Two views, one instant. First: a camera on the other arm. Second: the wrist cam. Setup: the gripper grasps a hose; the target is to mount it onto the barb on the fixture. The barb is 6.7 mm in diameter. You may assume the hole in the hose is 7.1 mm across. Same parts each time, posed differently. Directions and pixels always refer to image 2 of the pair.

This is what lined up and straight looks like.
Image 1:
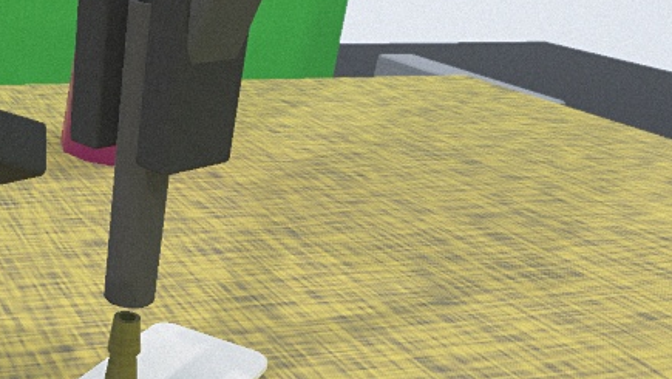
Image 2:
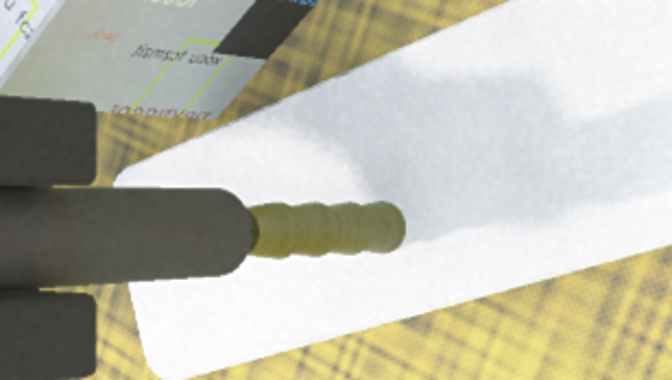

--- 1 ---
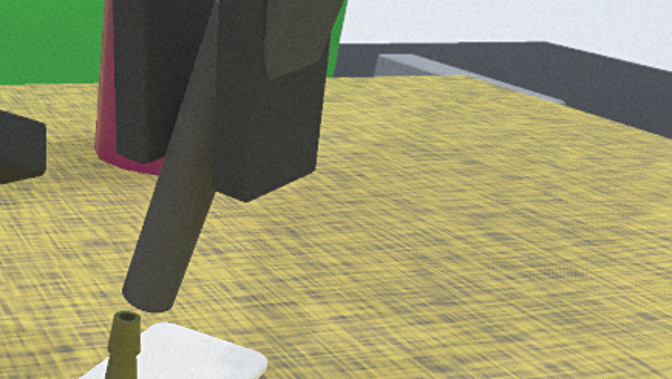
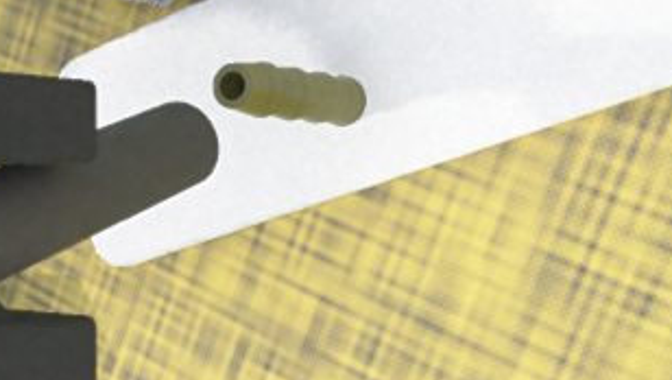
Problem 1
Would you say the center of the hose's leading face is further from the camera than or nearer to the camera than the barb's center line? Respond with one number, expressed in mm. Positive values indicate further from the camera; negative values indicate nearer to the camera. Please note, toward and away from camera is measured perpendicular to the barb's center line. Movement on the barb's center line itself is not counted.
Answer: 1

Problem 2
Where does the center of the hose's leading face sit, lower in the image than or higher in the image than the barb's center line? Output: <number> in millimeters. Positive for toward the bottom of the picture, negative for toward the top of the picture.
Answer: 7

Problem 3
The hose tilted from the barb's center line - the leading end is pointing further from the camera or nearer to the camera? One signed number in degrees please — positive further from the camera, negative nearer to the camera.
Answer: 2

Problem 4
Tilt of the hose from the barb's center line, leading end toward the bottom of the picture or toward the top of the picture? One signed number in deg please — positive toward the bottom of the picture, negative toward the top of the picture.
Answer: -14
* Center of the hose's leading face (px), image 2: (181,143)

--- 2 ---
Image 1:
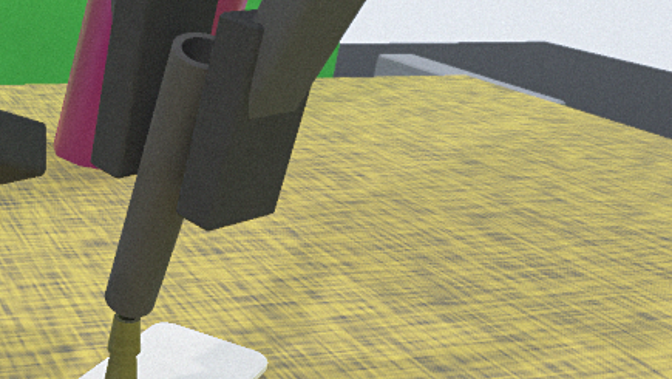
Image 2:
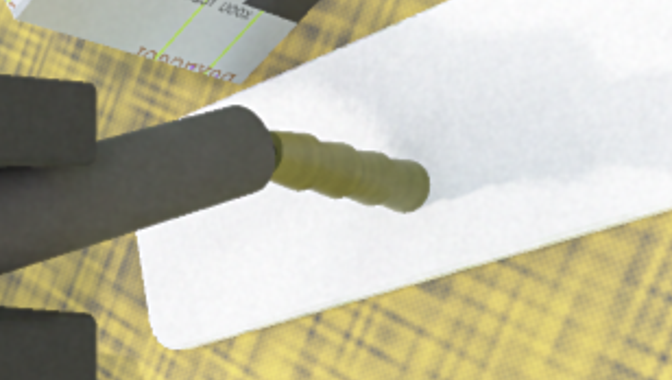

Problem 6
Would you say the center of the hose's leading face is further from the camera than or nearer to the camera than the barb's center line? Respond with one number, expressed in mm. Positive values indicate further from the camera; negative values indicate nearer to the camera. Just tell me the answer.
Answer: 0

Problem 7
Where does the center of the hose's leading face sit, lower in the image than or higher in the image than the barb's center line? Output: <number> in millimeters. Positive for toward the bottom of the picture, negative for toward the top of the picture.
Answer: 0

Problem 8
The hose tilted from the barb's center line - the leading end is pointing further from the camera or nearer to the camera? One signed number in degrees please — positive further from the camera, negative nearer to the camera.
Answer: -4

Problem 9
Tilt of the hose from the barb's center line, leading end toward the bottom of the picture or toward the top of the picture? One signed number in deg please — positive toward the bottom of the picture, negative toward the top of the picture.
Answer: -21
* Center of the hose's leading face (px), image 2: (243,149)

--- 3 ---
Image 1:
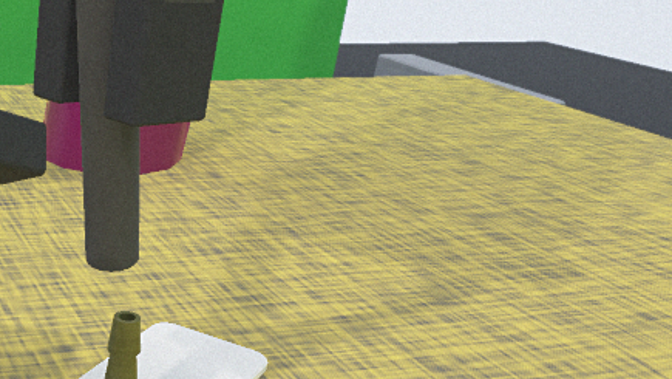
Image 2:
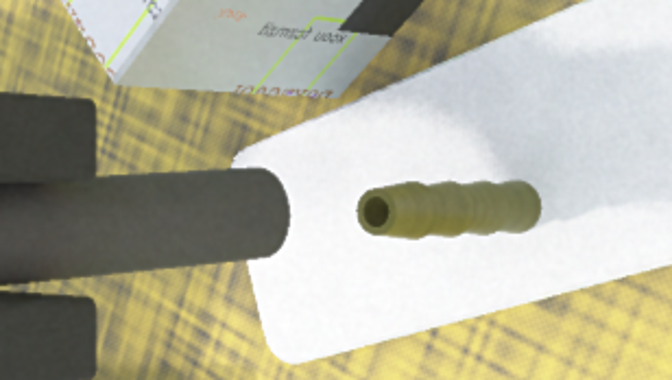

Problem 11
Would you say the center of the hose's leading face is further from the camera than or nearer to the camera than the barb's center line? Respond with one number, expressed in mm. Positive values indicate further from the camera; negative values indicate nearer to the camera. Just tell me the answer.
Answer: 5

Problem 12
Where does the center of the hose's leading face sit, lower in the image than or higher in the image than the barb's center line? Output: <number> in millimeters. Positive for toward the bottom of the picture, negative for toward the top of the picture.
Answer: 0

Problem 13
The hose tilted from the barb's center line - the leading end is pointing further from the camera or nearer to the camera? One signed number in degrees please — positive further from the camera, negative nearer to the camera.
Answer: -10

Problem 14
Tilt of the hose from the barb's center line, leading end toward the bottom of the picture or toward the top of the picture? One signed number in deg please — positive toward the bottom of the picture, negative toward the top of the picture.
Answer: -2
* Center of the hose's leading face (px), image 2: (261,212)
